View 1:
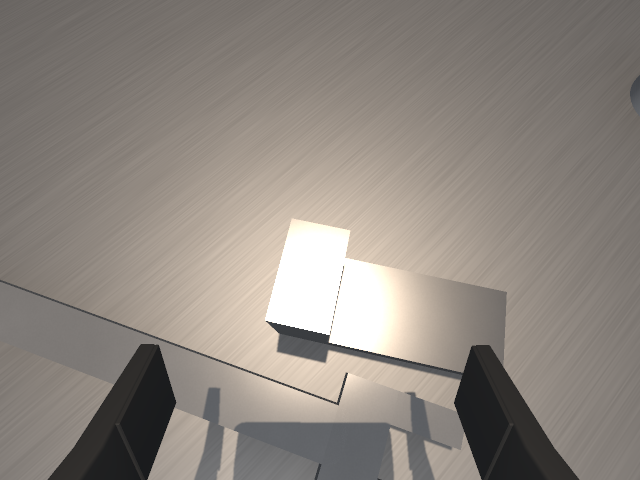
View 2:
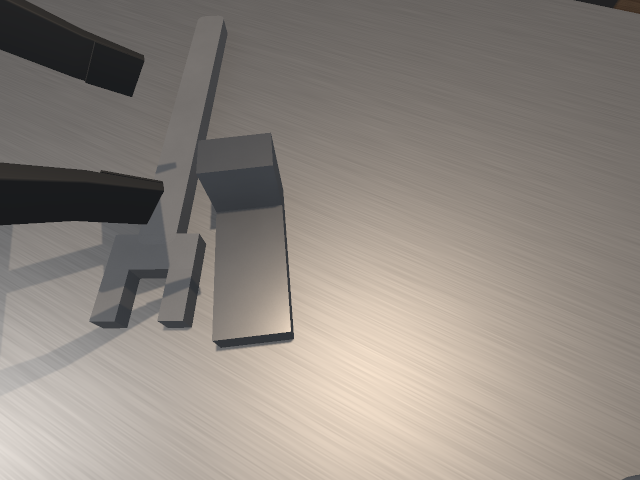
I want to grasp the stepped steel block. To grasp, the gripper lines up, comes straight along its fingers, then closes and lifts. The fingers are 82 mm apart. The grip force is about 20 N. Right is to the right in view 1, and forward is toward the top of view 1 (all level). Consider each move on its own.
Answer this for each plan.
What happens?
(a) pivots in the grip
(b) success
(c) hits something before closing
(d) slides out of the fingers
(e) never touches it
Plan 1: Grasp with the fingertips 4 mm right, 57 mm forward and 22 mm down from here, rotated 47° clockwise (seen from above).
d
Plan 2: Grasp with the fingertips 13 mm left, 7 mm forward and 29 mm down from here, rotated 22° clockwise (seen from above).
e
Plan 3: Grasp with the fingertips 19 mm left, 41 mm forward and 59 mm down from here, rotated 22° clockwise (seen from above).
b
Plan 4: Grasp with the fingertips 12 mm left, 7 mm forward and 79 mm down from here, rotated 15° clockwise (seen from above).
c
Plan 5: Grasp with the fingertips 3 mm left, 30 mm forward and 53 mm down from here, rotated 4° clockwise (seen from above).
b
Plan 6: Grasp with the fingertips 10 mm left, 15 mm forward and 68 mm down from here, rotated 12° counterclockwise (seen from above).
c
